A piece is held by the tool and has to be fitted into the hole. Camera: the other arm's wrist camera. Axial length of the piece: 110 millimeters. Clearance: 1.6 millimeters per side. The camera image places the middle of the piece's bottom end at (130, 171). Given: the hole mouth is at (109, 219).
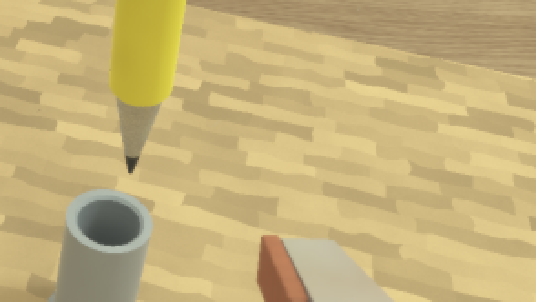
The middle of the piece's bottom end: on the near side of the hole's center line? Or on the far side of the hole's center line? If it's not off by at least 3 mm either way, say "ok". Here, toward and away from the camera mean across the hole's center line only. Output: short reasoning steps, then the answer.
Leading end at (130, 171), hole at (109, 219)
Gap along the axis ≈ 25.6 mm
Pushed straight in, it lands at (117, 234)
Its miss has a component of 12.4 px to the near side
Scale that way ≈ 2.42 px/mm
Offset = 12.4 / 2.42 = 5.1 mm
So: Near side
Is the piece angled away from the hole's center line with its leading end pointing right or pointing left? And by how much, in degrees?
3 degrees right
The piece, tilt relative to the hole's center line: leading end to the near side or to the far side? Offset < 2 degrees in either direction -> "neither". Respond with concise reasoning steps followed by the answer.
If it were straight, the piece would be seen about 48° from end-on
It's seen about 37° from end-on
Its top leans 48 - 37 = 11° to the near side, so its leading end points to the far side
So: Far side
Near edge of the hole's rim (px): (104, 242)
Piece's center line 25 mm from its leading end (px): (137, 113)
